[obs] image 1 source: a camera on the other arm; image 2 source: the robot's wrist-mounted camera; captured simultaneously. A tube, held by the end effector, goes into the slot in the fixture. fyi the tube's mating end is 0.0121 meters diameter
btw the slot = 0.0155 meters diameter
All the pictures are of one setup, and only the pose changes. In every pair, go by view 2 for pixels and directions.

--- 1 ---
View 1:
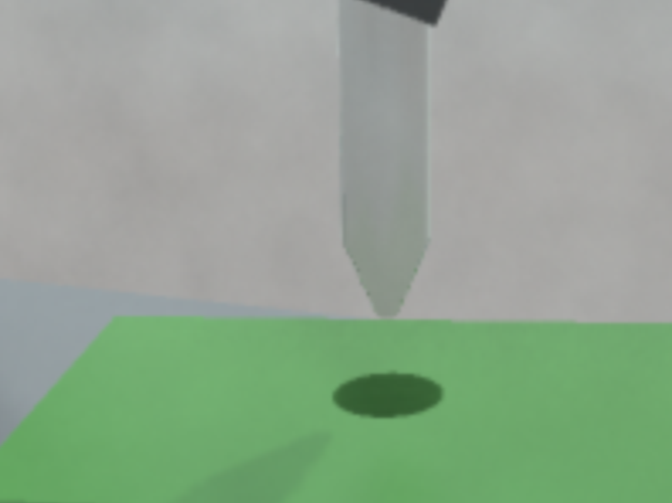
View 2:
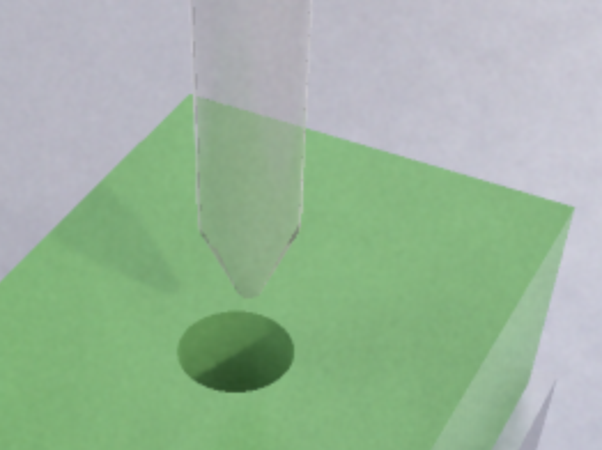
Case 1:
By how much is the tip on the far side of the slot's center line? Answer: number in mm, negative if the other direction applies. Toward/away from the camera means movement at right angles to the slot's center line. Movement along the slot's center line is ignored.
-1.0
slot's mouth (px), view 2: (235, 350)

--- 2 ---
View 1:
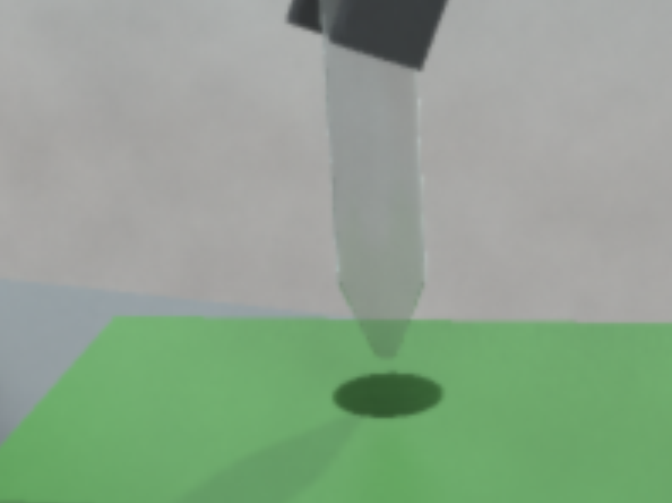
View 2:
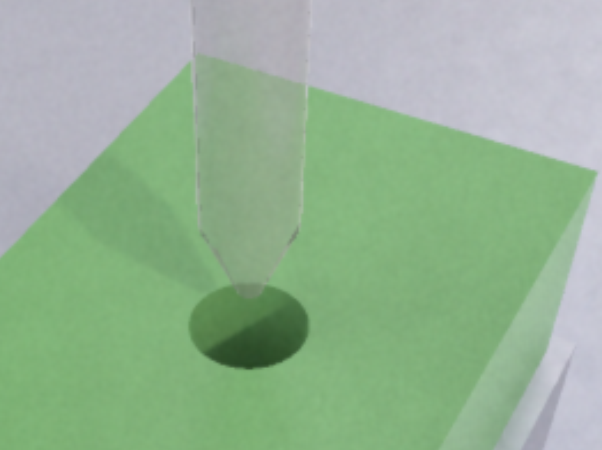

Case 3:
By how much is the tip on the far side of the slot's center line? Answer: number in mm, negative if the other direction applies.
0.0
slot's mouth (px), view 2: (248, 324)

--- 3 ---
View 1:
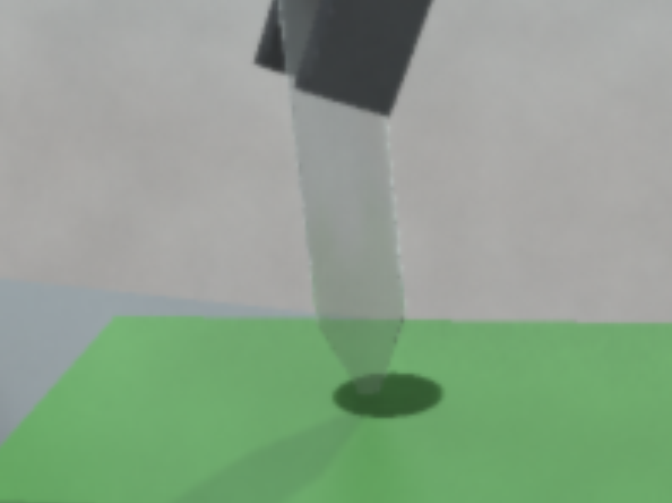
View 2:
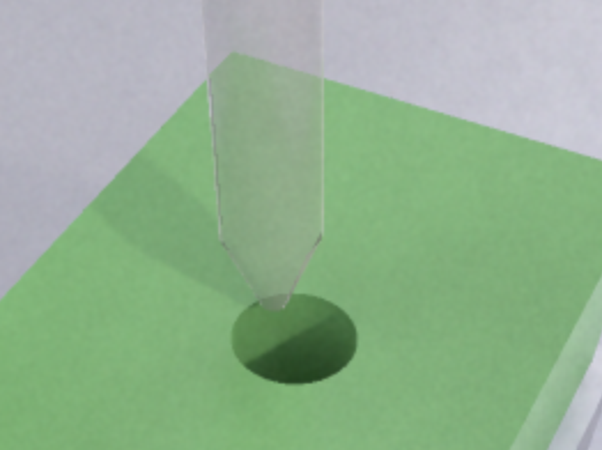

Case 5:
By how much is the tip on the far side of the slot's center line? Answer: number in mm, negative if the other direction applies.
3.4
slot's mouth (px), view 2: (294, 337)
